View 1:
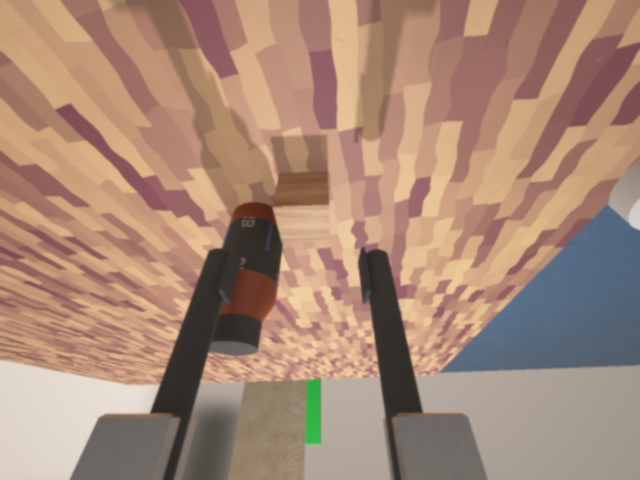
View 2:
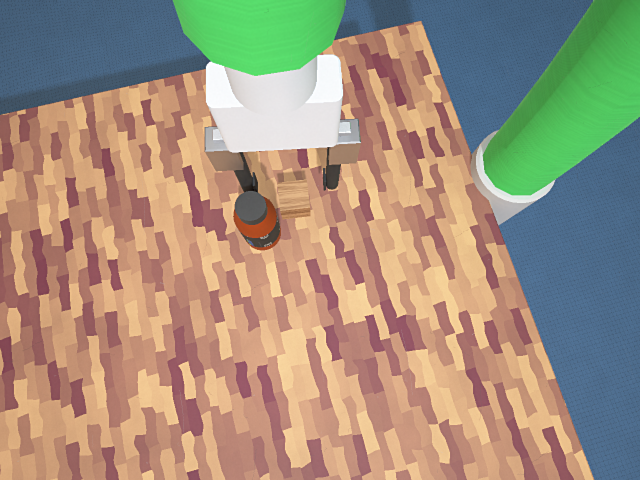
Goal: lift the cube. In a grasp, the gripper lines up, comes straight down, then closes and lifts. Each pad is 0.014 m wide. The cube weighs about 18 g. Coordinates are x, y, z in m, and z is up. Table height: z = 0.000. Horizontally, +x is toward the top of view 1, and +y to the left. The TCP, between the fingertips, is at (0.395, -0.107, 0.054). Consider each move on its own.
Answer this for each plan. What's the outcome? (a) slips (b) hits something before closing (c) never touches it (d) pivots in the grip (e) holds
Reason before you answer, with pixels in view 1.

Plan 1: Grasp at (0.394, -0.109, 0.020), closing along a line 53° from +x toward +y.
Open fingertips: (257, 186) and (343, 232)
Their height above the table: 0.020 m
Way in: clear.
The fingers overlap it by 0.012 m from their tips.
Width at the pads: 0.043 m
Once gripped, the pads press on it head-on.
Weight: about 18 g
Center of mass: (304, 207), 0.000 m horizontally from the middle of where it's gripped
The pads can hold that.
Answer: e

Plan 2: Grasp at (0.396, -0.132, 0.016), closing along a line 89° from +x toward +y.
Open fingertips: (288, 205) and (391, 206)
Their height above the table: 0.016 m
Way in: a finger hits the cube at (275, 217).
Answer: b

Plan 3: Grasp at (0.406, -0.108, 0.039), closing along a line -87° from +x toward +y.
Open fingertips: (240, 222) and (360, 218)
Their height above the table: 0.039 m
Way in: clear.
Between the pads: nothing. They close 0.008 m short of it.
Answer: c

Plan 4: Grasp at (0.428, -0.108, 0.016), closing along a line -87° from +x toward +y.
Open fingertips: (239, 163) and (361, 158)
Their height above the table: 0.016 m
Way in: clear.
Between the pads: nothing. They close 0.011 m to the side of it.
Answer: c

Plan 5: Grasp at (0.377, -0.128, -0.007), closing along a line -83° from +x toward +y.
Open fingertips: (290, 206) and (376, 199)
Their height above the table: -0.007 m
Way in: a finger hits the bottle at (254, 345).
Answer: b
